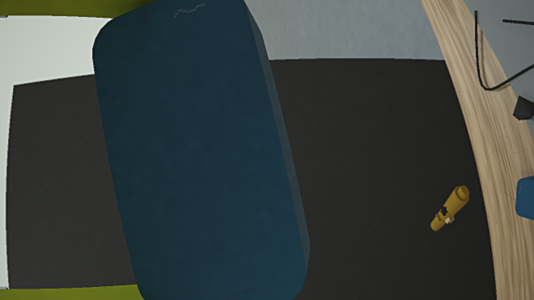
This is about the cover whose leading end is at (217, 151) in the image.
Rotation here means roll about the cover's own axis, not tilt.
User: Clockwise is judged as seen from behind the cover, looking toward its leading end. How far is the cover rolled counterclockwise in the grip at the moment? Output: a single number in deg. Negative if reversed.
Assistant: +13
